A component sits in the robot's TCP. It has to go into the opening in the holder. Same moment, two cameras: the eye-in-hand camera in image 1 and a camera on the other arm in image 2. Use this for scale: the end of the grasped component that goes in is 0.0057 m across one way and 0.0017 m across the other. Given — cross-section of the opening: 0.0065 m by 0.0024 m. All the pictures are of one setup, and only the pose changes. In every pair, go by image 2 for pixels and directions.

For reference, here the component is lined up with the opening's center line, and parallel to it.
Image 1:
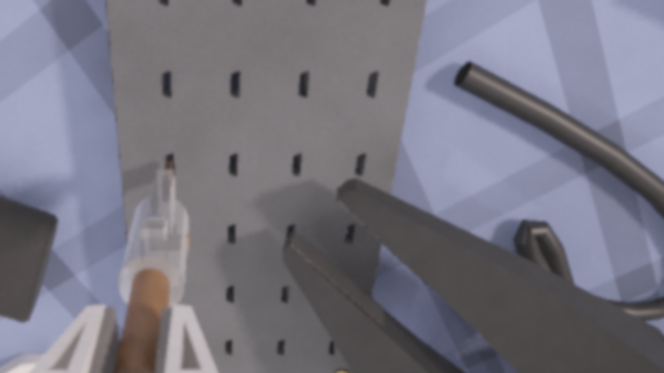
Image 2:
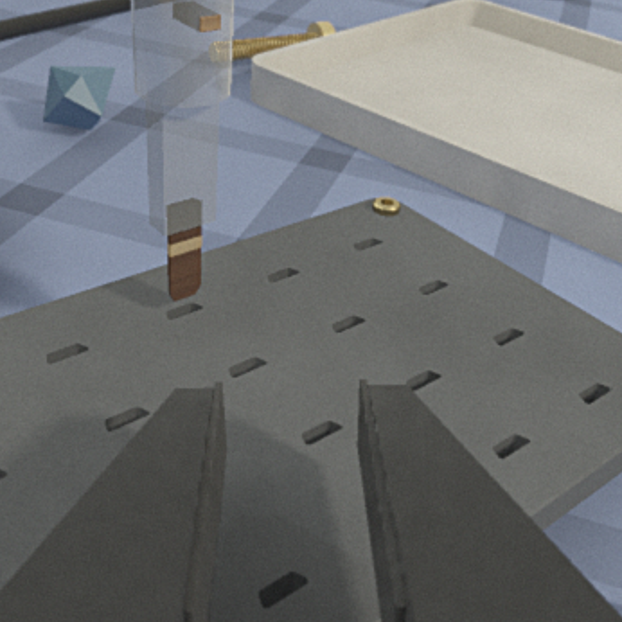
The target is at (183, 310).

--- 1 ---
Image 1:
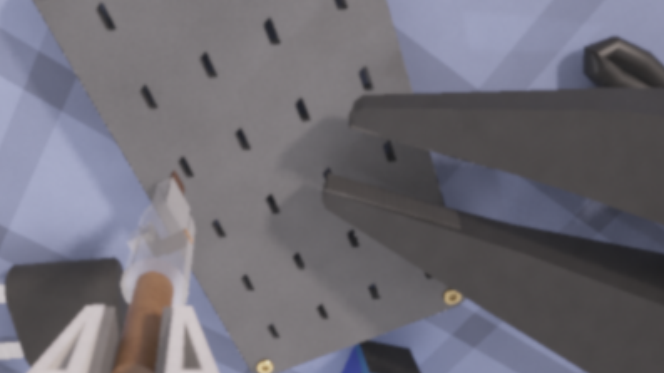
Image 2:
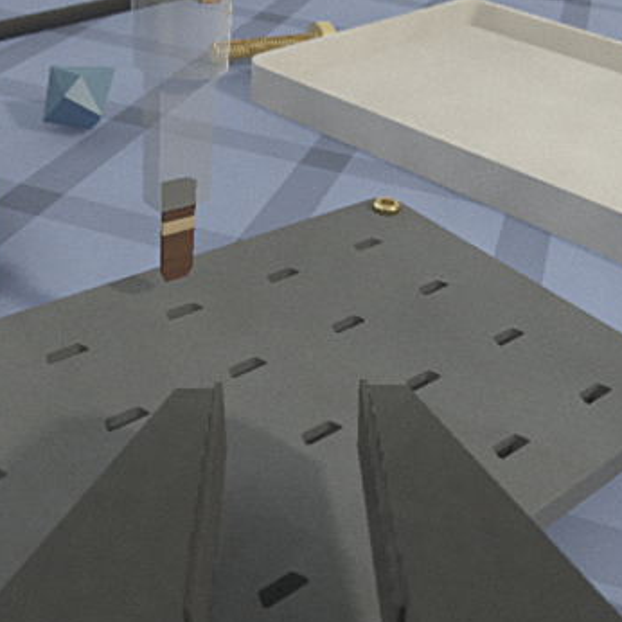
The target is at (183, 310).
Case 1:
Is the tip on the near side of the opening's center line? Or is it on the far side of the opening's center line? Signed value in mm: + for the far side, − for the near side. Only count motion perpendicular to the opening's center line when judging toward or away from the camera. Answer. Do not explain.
2

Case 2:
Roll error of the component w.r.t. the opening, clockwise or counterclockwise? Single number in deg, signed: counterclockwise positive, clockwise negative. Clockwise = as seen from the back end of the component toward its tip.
0.9
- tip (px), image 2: (174, 277)
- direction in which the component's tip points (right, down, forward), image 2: [-0.12, 0.77, 0.63]

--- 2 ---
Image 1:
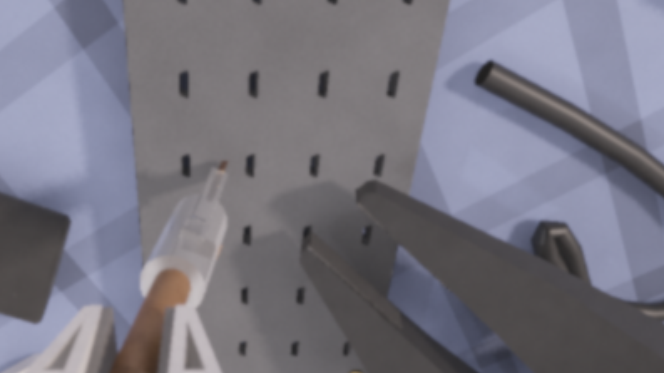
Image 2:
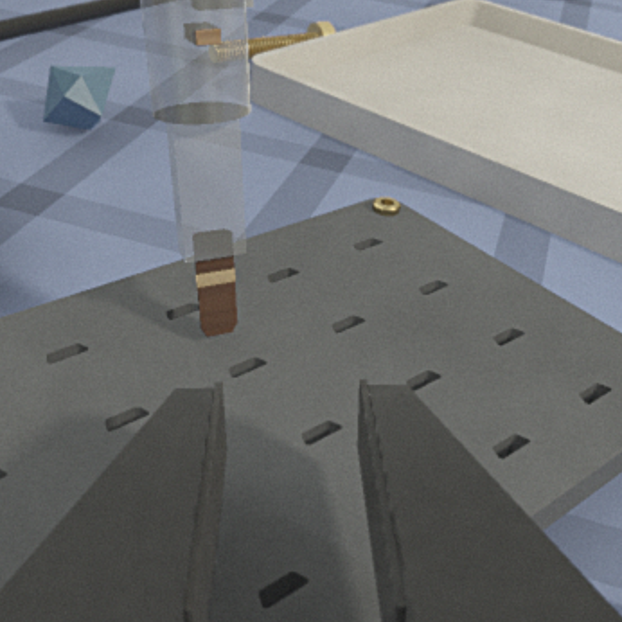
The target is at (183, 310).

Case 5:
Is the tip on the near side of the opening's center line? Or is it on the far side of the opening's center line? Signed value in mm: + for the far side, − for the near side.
-8

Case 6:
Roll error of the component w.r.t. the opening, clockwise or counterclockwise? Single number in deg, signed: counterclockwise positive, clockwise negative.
-19.1
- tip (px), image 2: (218, 332)
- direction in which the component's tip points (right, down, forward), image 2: [0.02, 0.84, 0.55]

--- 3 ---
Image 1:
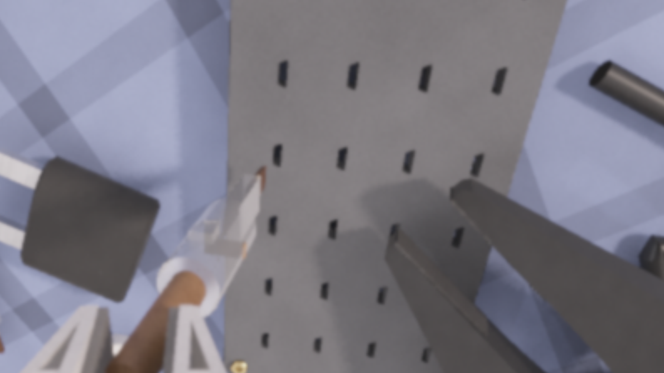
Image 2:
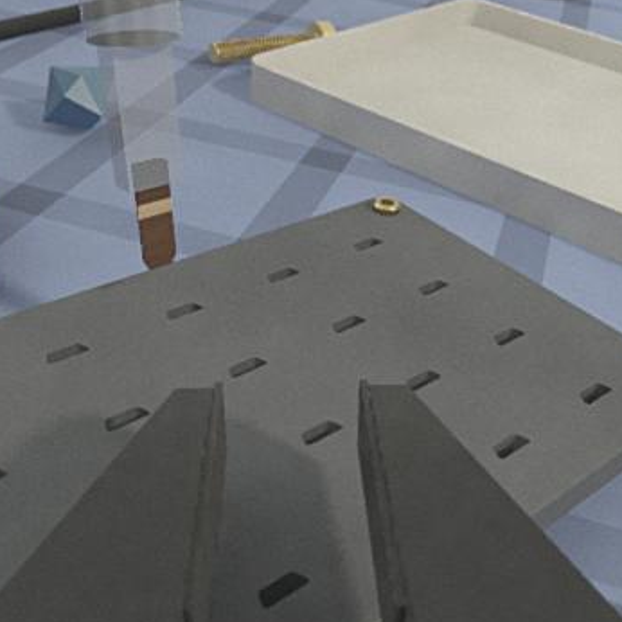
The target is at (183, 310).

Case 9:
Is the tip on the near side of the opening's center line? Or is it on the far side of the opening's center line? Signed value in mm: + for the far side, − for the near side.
1

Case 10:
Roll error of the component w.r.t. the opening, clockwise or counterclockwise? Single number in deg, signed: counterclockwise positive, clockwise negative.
0.0
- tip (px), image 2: (159, 265)
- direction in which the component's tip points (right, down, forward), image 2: [0.01, 0.83, 0.56]
